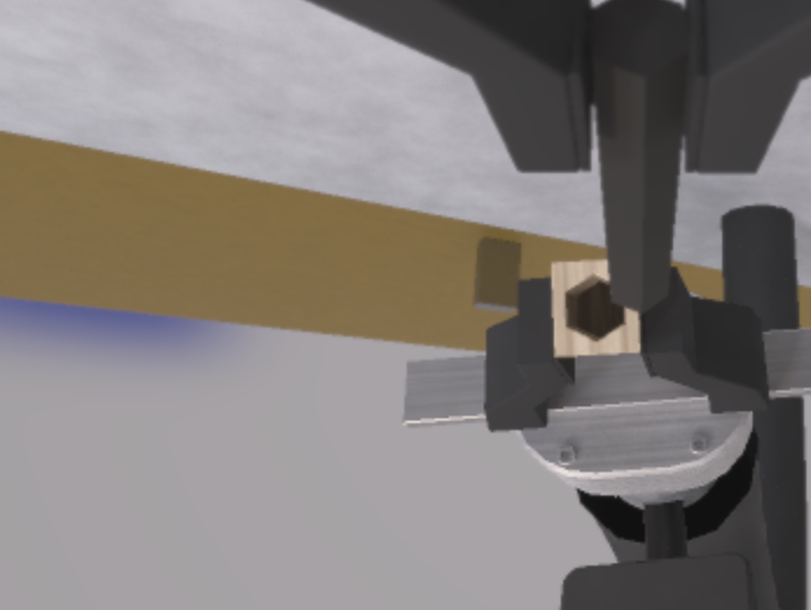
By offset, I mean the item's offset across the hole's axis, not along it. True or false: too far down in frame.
False

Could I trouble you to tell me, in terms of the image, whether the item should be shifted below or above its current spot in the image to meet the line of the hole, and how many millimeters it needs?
Below, 4.3 mm

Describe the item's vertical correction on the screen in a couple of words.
Move it down

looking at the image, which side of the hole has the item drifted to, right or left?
right

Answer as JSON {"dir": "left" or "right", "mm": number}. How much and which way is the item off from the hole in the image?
{"dir": "right", "mm": 7.9}

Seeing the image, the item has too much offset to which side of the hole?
The right

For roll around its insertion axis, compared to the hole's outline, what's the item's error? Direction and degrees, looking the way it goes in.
Counterclockwise 4°

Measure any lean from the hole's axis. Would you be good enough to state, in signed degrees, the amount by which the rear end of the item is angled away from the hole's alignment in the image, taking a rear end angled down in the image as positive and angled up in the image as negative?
-18°

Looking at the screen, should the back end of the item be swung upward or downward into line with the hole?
downward

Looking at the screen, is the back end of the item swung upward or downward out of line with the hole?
upward
